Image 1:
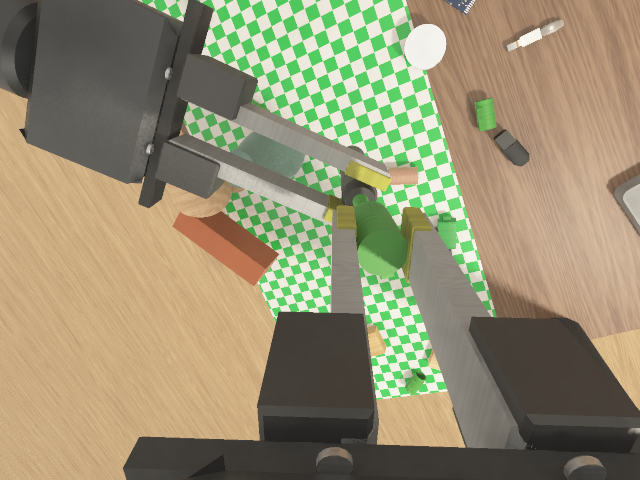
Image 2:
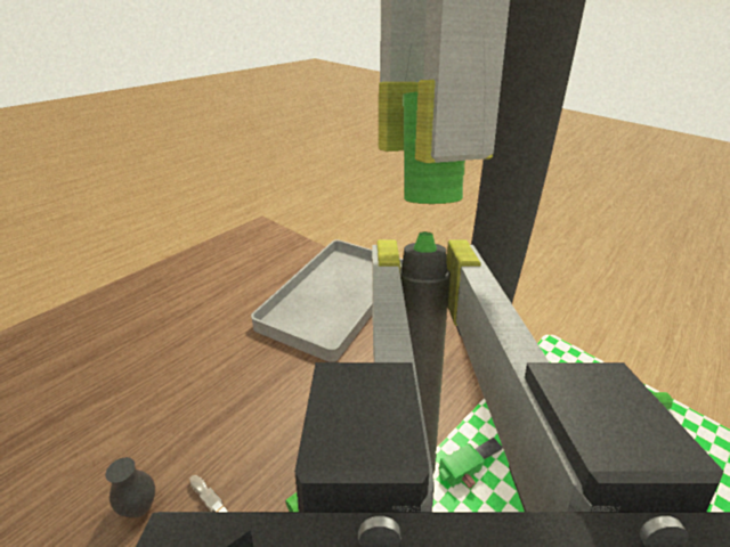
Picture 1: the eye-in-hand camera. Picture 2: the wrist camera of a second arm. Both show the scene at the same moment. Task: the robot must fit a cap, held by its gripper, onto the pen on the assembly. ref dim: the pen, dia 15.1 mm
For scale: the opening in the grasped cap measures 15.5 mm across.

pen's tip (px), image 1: [361, 205]
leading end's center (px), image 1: [369, 221]
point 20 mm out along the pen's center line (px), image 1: [364, 221]
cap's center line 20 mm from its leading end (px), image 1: [377, 240]
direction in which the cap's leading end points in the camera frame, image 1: [-0.05, -0.41, 0.91]
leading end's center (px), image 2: [433, 199]
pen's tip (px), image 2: [425, 233]
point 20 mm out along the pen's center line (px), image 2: [429, 169]
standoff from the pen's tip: 10 mm
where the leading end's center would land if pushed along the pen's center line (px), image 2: [431, 229]
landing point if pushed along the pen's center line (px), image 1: [367, 213]
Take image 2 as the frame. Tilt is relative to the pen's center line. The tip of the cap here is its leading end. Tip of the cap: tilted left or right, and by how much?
Right by 2°
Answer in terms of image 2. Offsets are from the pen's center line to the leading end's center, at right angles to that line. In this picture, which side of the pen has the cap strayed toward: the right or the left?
It has strayed toward the right.
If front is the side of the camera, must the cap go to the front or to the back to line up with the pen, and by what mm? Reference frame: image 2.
To the front, 4 mm.
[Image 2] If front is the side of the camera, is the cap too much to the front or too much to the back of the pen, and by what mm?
Too much to the back, 4 mm.
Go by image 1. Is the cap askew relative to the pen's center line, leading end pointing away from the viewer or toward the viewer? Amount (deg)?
1 degree toward
